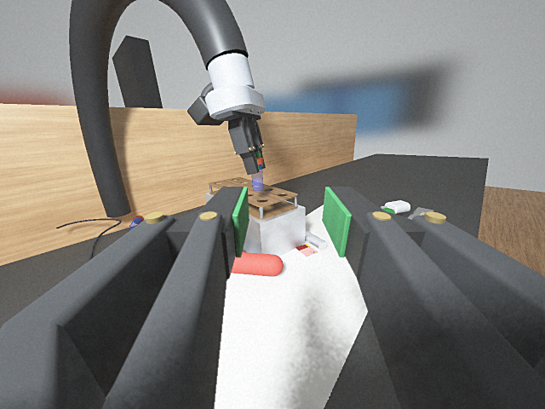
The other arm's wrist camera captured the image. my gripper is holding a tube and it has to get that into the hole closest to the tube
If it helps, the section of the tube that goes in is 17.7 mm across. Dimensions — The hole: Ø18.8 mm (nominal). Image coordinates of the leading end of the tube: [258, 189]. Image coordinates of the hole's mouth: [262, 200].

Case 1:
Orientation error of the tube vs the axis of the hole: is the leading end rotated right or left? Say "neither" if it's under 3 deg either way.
neither

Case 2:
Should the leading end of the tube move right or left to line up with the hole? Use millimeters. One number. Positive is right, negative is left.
5.7

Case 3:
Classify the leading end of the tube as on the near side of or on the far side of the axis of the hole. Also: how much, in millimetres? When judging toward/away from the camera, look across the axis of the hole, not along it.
Hard to tell from this view: probably between 2.0 mm to the far side and 23.0 mm to the far side. A closer look or another angle would help.

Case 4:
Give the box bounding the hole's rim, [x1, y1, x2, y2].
[256, 198, 268, 202]

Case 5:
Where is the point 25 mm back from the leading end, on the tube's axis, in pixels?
[257, 174]

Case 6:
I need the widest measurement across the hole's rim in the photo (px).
11 px

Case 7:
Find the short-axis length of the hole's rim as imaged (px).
4 px

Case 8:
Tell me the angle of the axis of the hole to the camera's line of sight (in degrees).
71 deg

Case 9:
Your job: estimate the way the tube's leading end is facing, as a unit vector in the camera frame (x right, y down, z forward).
[0.05, 0.94, 0.34]

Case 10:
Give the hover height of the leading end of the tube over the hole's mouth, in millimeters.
17.2 mm

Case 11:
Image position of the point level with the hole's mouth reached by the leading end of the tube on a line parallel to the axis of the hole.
[259, 199]
